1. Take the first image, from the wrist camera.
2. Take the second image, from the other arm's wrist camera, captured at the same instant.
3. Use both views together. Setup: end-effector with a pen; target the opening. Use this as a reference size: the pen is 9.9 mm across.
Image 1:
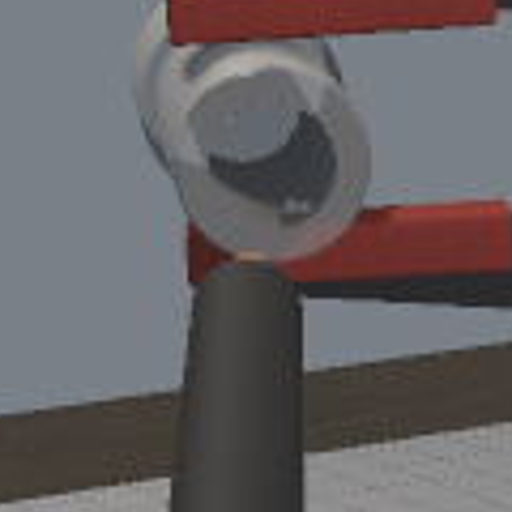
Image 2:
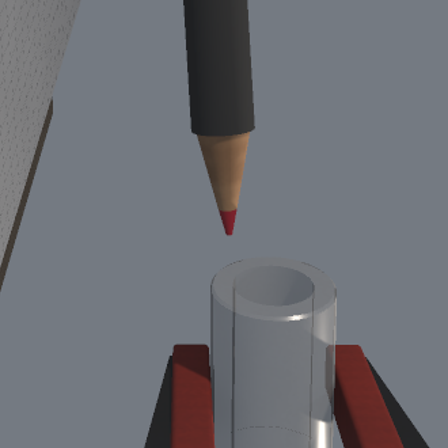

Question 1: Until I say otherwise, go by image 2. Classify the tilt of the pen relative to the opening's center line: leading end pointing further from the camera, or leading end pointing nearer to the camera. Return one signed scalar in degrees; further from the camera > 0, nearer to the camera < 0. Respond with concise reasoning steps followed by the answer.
Leading end at (229, 234)
30 mm back along its center line: (217, 43)
If it were straight, that would be at (230, 46)
The difference has a component of 5.1 px further from the camera
At about 1.5 px/mm, that's 5.1 / 1.5 = 3.4 mm
Its tail end leans asin(3.4 / 30) = 7° that way, so its leading end points nearer to the camera
=> -7
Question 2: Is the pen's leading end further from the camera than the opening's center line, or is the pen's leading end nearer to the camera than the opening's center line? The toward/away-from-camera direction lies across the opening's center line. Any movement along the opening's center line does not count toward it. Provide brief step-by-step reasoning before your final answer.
Image 2: leading end at (229, 234), opening at (273, 284)
Image 1: leading end at (250, 253), opening at (272, 166)
Let g be the gap along the axis, d the offset away from image 2's camera, and s the offset to the right in image 2
s ≈ -6.9 mm
In image 2 it looks 7.1 mm out along the axis: 0.88 g + 0.47 d + 0.01 s = 7.1
In image 1 it looks -5.5 mm across the axis (right is positive): -0.9 d + 0.43 s = -5.5
Solving: g = 6.6 mm, d = 2.8 mm
=> Further
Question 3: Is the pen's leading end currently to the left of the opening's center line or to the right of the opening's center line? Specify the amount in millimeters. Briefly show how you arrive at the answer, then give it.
Leading end at (229, 234), opening at (273, 284)
Gap along the axis ≈ 6.6 mm
Pushed straight in, it lands at (228, 274)
Its miss has a component of 44.7 px to the left
Scale that way ≈ 6.45 px/mm
Offset = 44.7 / 6.45 = 6.9 mm
=> 6.9 mm left
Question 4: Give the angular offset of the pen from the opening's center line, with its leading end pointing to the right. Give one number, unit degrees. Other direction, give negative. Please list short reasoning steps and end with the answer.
Leading end at (229, 234)
30 mm back along its center line: (217, 43)
If it were straight, that would be at (230, 46)
The difference has a component of 13.8 px to the left
At about 6.53 px/mm, that's 13.8 / 6.53 = 2.1 mm
Its tail end leans asin(2.1 / 30) = 4° that way, so its leading end points to the right
=> 4
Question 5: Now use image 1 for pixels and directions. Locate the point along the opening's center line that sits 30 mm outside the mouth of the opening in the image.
(309, 241)
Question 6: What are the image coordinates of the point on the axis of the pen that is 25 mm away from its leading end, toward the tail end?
(245, 345)
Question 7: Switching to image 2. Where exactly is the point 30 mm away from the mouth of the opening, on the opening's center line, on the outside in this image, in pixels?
(276, 95)
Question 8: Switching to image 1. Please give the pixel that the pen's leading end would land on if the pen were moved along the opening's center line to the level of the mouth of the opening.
(243, 236)
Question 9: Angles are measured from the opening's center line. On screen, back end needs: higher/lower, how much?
Higher, 4°
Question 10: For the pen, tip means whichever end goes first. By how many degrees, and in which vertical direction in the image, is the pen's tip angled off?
4° up
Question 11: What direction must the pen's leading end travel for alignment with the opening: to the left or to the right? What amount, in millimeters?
2.8 mm right
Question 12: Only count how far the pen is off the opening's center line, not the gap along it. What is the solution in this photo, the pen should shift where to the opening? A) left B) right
B
